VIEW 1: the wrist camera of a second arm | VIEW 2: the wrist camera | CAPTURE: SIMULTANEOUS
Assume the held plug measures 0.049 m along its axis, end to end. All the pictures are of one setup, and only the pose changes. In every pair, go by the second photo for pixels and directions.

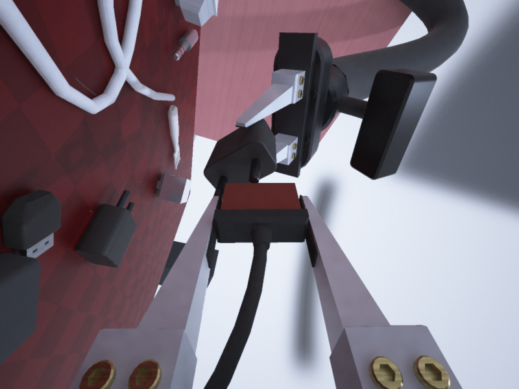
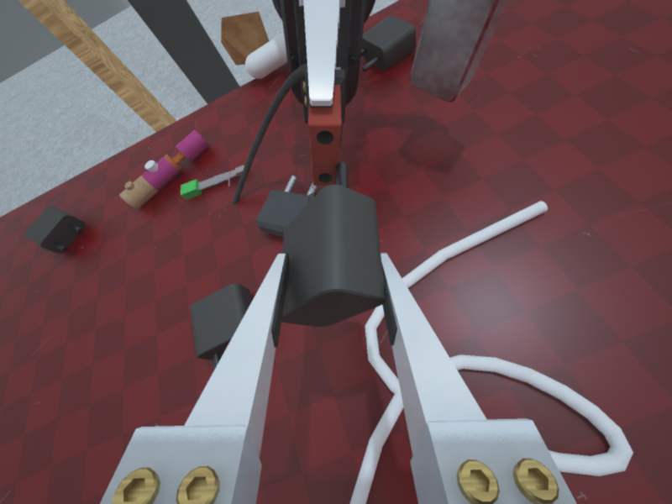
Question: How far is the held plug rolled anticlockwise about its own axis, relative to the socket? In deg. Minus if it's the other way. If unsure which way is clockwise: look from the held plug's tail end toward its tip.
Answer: -32

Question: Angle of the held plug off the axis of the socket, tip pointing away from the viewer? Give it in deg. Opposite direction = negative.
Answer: 3

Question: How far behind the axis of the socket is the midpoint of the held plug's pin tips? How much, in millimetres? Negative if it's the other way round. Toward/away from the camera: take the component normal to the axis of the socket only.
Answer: 10.7

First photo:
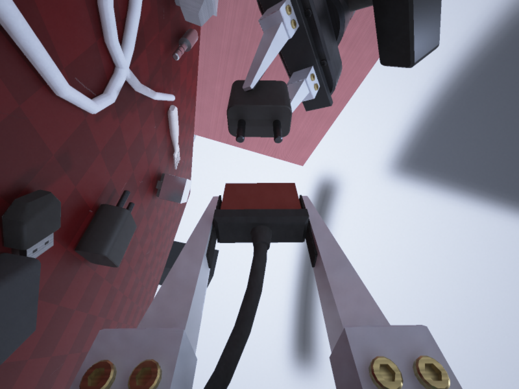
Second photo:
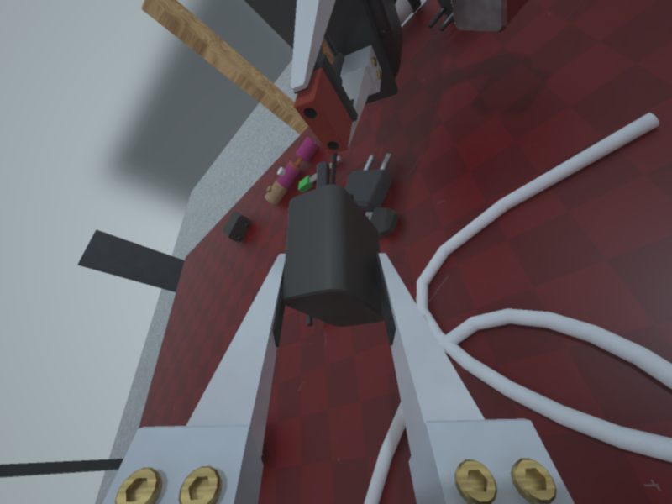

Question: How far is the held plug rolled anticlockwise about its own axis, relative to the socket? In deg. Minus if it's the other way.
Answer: 1

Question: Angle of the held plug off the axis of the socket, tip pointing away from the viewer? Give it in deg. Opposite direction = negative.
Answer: 8

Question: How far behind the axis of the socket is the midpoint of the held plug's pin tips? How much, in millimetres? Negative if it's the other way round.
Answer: -6.8

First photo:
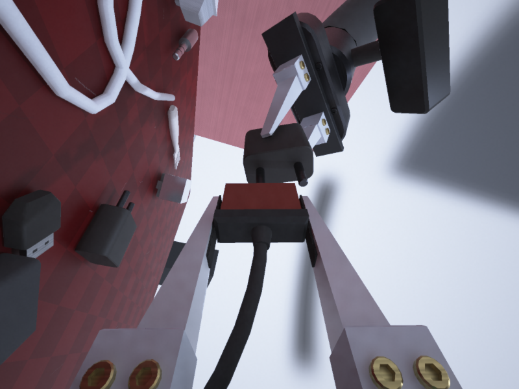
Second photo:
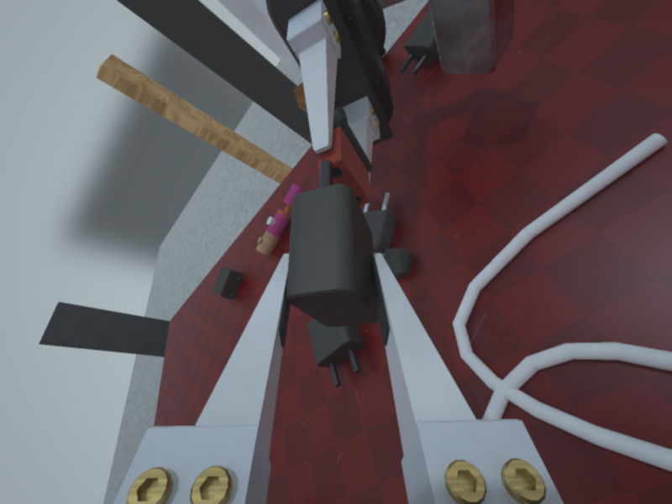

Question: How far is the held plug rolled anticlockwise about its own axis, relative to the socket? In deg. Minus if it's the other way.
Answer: -9

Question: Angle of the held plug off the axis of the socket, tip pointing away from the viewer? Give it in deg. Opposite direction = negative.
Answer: 0

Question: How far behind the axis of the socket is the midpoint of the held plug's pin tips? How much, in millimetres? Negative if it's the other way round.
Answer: -8.7

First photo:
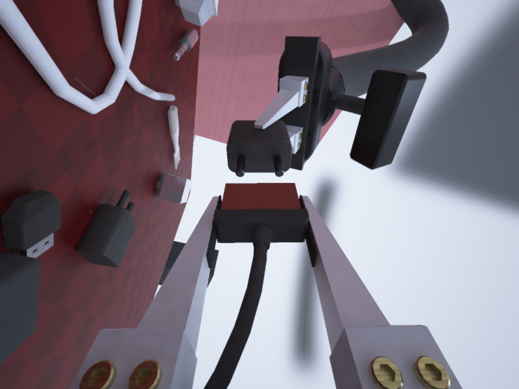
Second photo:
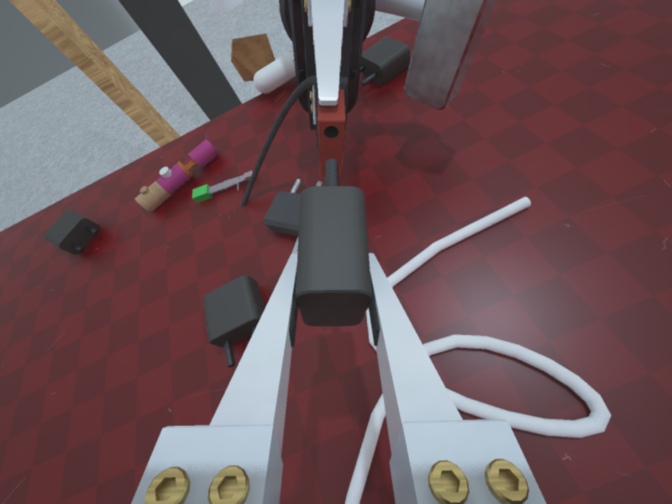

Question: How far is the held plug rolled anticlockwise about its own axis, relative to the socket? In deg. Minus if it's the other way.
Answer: 0

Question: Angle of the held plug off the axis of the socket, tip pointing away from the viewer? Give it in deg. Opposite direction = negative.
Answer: 0

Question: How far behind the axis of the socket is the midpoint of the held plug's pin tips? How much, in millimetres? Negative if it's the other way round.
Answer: 0.0

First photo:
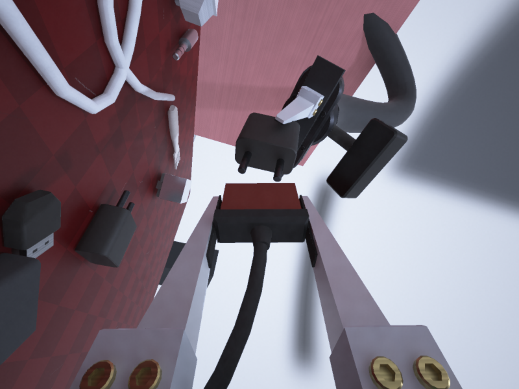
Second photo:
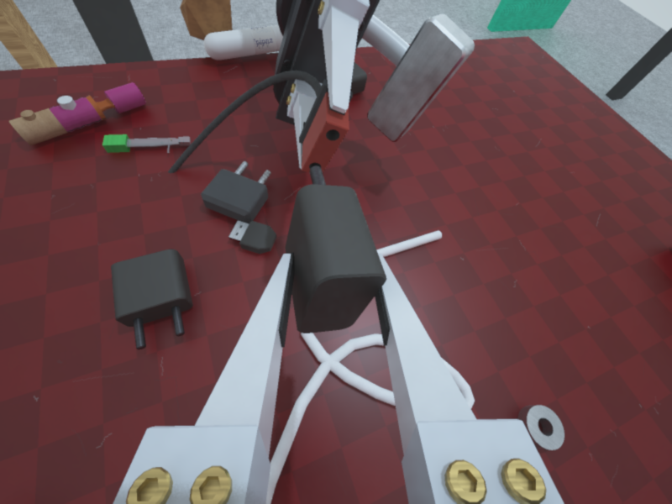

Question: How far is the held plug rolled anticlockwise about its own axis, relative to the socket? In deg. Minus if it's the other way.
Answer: 8

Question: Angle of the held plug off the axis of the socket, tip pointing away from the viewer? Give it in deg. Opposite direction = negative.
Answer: 8

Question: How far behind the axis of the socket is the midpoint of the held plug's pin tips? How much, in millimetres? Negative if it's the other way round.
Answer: -1.8

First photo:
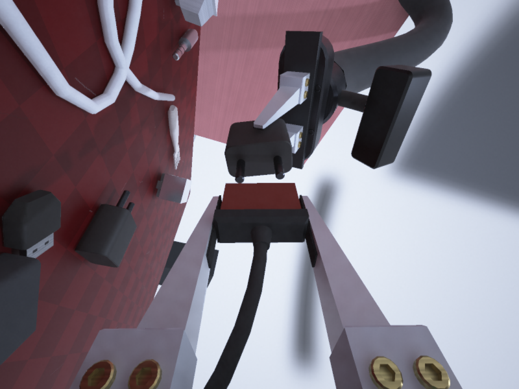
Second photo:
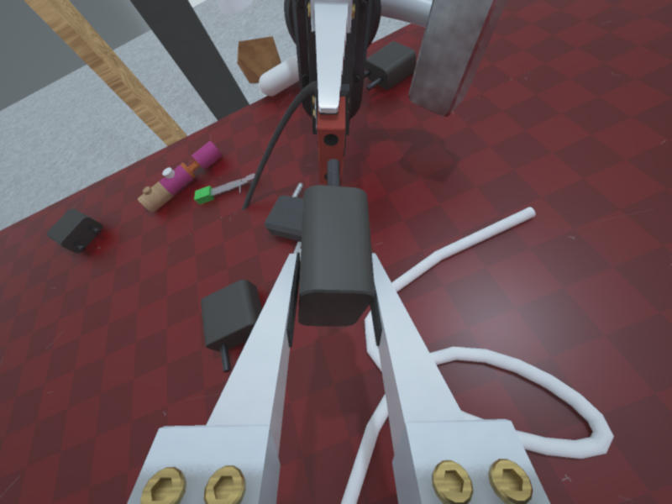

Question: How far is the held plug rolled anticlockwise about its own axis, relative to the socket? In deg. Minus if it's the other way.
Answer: -6

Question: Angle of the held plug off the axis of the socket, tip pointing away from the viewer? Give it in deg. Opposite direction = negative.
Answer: 0

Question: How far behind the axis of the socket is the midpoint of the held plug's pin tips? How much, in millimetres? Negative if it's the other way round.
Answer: 0.0
